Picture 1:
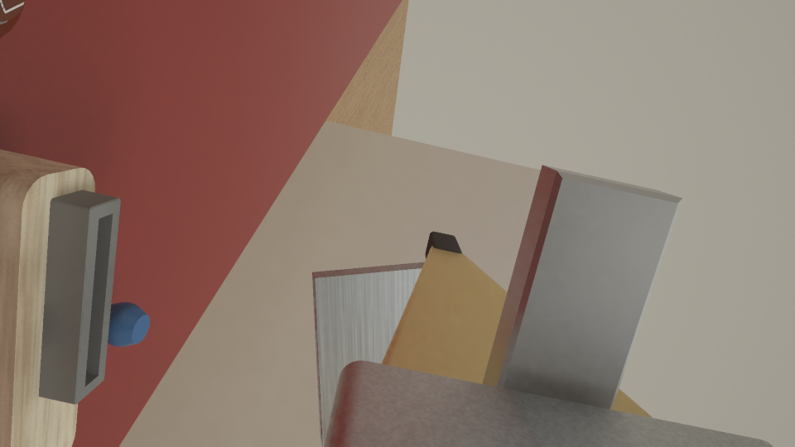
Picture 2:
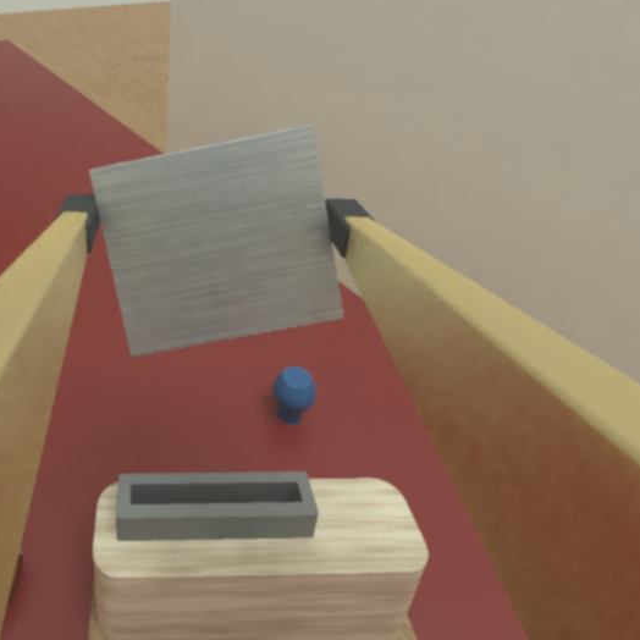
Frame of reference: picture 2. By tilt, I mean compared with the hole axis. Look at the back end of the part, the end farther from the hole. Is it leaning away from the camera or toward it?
Away
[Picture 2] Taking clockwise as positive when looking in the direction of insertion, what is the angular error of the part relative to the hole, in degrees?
2°
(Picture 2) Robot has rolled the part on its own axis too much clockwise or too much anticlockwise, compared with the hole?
clockwise
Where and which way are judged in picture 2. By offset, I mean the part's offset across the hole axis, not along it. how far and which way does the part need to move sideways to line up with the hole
1.4 mm left
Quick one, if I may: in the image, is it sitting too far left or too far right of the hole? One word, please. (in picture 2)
right
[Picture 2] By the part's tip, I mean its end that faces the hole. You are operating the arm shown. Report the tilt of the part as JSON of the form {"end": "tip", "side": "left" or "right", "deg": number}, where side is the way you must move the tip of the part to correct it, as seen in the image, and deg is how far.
{"end": "tip", "side": "left", "deg": 15}
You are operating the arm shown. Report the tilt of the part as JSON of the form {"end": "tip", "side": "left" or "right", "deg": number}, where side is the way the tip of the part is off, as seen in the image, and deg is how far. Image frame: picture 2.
{"end": "tip", "side": "right", "deg": 15}
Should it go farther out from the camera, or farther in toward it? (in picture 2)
Farther out from the camera, 6.2 mm.
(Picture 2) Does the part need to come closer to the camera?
No.
